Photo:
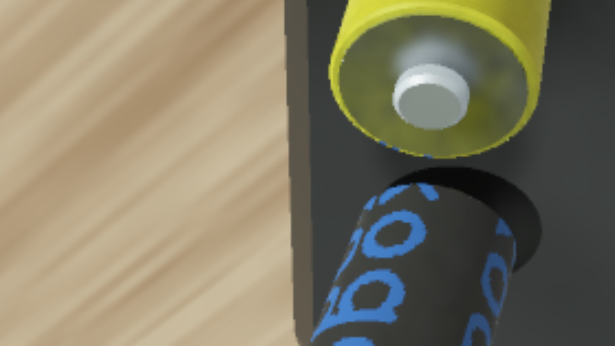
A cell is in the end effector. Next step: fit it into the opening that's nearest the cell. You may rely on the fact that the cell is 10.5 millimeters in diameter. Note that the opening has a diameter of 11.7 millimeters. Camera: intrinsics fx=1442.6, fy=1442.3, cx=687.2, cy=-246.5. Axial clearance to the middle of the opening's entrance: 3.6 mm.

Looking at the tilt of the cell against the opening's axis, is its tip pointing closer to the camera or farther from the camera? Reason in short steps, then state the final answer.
If it were straight, the cell would be seen about 49° from end-on
It's seen about 54° from end-on
Its back end leans 54 - 49 = 5° farther from the camera, so its tip points closer to the camera
Answer: Closer
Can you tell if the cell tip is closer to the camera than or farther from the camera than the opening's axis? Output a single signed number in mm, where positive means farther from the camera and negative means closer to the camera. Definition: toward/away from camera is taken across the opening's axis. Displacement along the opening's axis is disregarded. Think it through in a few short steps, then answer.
Tip at (439, 234), opening at (456, 227)
Gap along the axis ≈ 3.6 mm
Pushed straight in, it lands at (447, 192)
Its miss has a component of 32.8 px closer to the camera
Scale that way ≈ 10.26 px/mm
Offset = 32.8 / 10.26 = 3.2 mm
Answer: -3.2
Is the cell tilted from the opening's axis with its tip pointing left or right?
Right
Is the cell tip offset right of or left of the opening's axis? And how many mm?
Left, 1.1 mm
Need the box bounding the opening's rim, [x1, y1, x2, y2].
[372, 166, 541, 284]
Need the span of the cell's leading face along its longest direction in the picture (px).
154 px
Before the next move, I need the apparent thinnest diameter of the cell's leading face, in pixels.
97 px
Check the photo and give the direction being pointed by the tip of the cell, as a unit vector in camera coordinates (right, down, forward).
[0.13, -0.54, 0.83]
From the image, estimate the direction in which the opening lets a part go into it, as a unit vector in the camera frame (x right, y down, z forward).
[0.00, -0.50, 0.86]
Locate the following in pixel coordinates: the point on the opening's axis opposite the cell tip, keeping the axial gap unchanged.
(449, 269)
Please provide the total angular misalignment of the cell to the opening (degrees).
8°
